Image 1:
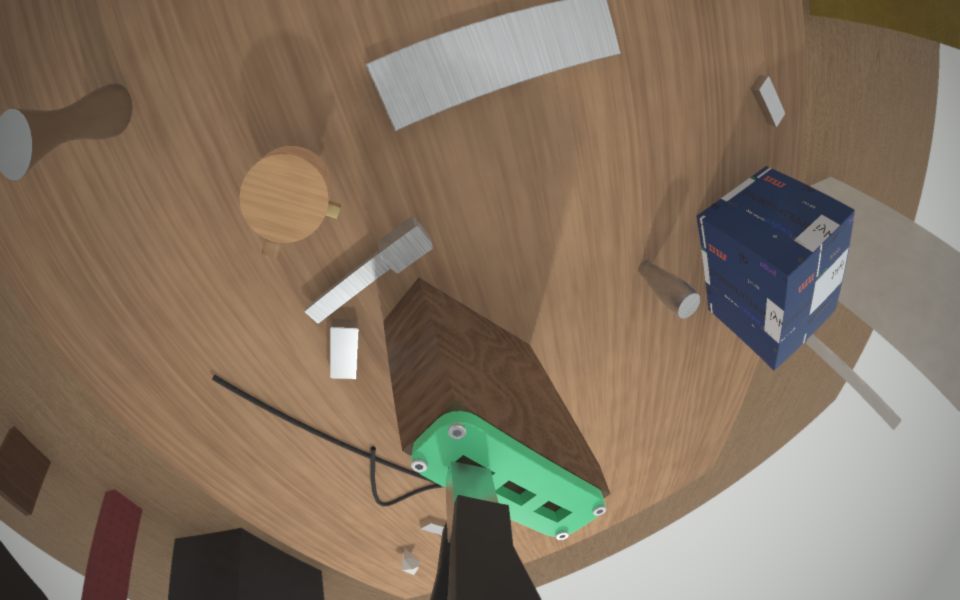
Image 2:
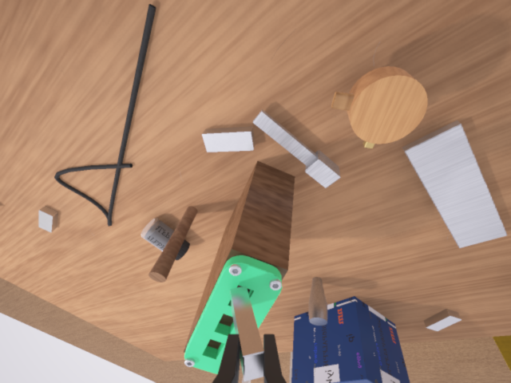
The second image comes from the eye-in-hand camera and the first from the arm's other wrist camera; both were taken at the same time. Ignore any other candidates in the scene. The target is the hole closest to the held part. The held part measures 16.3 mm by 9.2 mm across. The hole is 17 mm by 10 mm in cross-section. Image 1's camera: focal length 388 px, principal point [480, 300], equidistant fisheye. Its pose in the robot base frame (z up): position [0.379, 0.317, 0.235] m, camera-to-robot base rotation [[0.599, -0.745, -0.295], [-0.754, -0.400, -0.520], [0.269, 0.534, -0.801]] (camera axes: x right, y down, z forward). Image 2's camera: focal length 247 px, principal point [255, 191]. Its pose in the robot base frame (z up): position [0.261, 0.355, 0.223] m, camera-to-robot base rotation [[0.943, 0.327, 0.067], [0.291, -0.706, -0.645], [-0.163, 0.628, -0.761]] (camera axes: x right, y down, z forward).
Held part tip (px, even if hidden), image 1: [467, 473]
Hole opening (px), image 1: [471, 470]
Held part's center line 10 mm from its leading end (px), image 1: [469, 487]
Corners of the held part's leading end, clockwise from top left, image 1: [451, 461], [488, 469], [483, 485], [446, 478]
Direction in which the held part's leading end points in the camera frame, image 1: [-0.10, -0.11, 0.99]
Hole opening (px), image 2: [240, 298]
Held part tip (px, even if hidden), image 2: [238, 297]
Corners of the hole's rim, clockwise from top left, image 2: [238, 285], [254, 290], [243, 310], [227, 305]
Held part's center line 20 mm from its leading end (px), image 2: [245, 327]
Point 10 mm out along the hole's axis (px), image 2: [238, 312]
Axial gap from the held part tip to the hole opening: 1 mm
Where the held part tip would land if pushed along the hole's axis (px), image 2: [238, 296]
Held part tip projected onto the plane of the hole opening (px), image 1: [467, 471]

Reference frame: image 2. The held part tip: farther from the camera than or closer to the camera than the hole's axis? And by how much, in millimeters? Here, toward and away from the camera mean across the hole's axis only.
1 mm closer

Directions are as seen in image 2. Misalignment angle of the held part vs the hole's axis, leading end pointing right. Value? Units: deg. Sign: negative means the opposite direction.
-15

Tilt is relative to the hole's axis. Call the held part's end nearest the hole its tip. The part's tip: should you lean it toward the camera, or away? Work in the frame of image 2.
toward

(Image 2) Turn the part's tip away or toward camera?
toward

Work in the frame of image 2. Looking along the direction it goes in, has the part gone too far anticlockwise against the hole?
Yes

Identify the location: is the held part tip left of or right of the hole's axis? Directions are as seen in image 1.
Left

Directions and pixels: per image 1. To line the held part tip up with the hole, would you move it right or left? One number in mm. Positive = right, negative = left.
+2

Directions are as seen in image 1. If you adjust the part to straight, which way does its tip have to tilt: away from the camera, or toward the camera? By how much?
Toward the camera, 15 degrees

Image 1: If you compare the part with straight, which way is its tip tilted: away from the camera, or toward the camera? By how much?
Away from the camera, 15 degrees
